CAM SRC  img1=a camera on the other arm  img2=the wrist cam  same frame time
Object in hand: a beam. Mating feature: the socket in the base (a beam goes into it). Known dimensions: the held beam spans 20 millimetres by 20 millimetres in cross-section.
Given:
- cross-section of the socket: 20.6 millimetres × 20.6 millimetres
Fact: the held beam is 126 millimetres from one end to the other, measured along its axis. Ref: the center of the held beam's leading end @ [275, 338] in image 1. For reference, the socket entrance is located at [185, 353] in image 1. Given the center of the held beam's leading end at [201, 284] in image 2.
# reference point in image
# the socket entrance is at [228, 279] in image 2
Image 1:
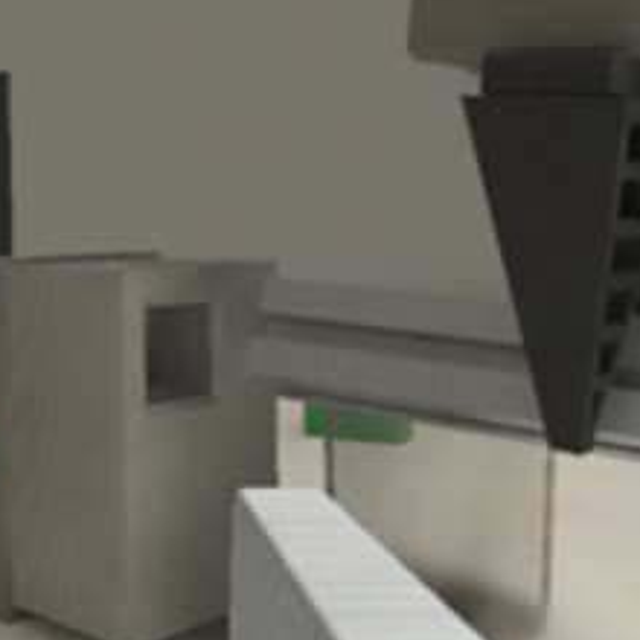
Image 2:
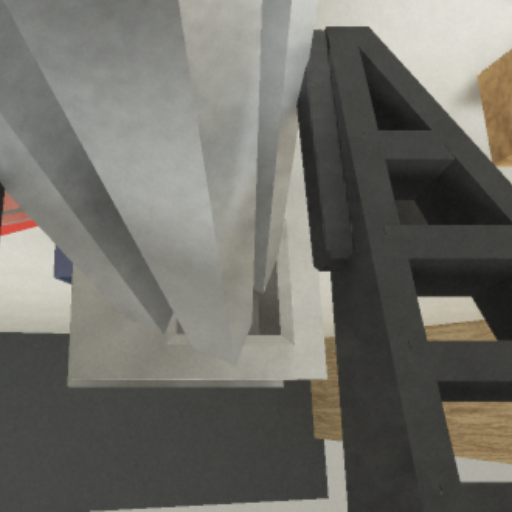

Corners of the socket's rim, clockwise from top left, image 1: [150, 307], [218, 301], [219, 395], [152, 407]
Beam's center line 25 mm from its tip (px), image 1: [394, 355]
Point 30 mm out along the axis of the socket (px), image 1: [301, 365]
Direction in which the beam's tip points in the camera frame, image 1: [-0.79, -0.10, 0.61]
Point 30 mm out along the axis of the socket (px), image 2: [264, 251]
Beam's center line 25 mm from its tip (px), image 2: [190, 244]
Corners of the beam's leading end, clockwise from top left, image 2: [171, 211], [278, 253], [235, 366], [124, 316]
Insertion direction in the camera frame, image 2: [-0.08, 0.34, 0.94]
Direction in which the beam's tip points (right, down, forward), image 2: [0.12, 0.41, 0.90]
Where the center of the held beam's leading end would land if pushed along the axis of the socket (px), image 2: [188, 297]
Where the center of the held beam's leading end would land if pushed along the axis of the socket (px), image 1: [211, 333]
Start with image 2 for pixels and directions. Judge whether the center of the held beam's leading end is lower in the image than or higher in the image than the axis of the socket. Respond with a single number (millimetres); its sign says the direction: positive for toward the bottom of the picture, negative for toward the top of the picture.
+4
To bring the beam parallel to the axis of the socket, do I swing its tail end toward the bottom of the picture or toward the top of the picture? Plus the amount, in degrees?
4.6° down
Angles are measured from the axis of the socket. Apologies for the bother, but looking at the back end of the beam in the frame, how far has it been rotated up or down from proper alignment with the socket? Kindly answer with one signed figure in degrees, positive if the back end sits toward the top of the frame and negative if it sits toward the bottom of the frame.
+4.6°
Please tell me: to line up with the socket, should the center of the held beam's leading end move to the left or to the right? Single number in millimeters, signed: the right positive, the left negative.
+8
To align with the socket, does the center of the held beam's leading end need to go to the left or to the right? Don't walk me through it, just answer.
Right
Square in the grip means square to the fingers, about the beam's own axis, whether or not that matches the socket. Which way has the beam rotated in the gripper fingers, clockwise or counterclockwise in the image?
Clockwise
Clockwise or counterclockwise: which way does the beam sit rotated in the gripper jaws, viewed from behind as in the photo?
Clockwise
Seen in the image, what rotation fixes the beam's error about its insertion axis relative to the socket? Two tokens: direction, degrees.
anticlockwise 24.0
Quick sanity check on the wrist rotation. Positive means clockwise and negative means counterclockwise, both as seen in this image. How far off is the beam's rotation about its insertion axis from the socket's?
24.0°
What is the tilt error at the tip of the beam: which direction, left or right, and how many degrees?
Right, 11.8°
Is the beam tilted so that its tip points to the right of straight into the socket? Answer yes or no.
yes
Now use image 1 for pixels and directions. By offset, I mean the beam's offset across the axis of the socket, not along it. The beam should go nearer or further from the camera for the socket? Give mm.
Nearer, 7 mm.
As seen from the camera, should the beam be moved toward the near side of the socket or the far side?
near
